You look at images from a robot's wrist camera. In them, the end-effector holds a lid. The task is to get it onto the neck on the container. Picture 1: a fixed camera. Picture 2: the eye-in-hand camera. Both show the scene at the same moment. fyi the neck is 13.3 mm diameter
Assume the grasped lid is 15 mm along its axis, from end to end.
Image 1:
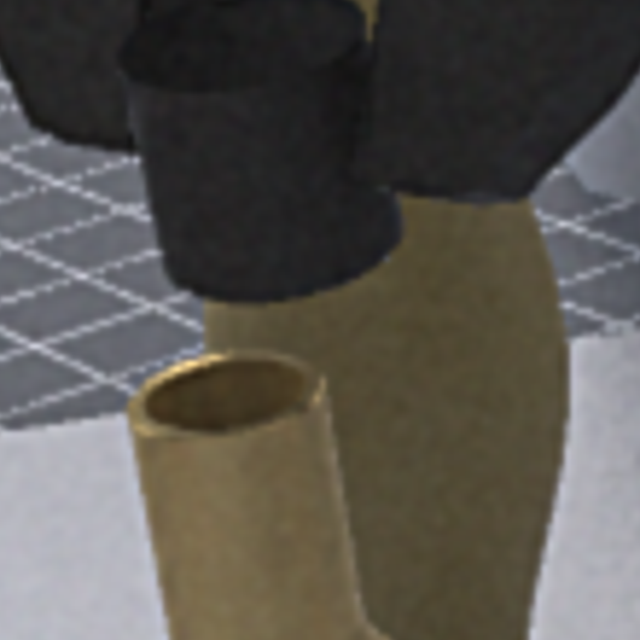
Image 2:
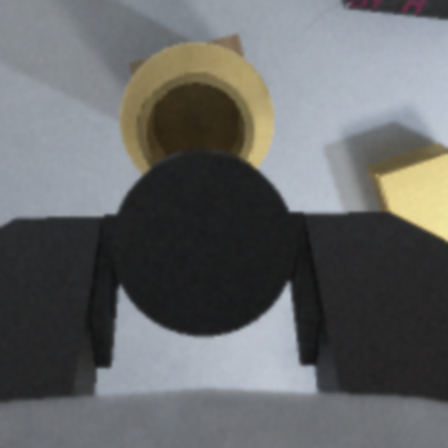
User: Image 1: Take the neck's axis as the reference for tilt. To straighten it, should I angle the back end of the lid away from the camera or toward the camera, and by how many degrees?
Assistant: Away from the camera, 2 degrees

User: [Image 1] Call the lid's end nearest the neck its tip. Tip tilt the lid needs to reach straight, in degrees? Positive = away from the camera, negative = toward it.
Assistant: -2°

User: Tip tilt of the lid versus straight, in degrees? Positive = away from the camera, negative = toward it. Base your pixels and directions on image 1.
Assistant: +2°

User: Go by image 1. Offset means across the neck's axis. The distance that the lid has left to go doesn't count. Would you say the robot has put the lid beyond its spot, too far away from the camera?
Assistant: Yes

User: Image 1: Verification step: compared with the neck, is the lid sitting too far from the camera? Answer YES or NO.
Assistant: YES

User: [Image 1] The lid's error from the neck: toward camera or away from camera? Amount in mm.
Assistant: Away from camera, 8 mm.

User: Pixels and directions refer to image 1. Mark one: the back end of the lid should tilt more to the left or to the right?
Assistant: right

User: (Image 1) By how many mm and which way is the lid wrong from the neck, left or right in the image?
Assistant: 5 mm right

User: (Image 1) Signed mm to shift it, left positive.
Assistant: 5 mm

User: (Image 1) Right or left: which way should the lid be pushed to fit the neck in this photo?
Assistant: It should be pushed to the left.
